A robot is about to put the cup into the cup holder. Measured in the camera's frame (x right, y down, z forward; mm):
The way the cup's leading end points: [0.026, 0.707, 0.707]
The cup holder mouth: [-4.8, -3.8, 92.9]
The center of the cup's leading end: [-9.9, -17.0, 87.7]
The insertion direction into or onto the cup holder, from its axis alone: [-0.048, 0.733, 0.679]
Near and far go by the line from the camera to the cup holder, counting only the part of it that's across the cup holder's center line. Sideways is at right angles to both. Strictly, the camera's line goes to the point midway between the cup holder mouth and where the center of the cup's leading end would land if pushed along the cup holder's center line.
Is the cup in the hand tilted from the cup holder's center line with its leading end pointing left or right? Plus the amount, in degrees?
right, 4°
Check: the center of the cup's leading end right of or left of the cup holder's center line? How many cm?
left, 0.54 cm
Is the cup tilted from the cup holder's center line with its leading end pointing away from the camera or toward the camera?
away
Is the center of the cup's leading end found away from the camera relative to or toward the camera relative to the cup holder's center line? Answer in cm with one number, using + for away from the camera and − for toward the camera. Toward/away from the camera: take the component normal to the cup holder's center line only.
0.55
